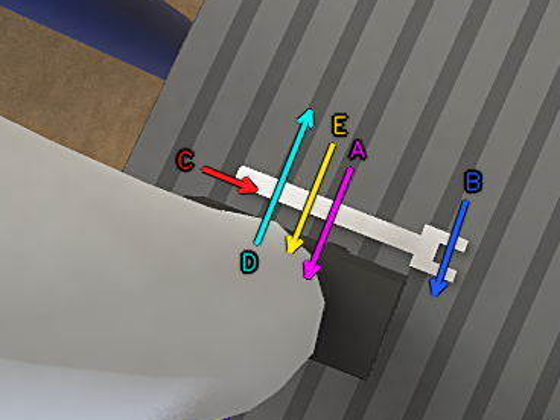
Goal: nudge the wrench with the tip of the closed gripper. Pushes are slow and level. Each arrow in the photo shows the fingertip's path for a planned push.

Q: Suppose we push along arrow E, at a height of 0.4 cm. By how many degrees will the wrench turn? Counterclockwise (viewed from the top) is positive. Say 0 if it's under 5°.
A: 36
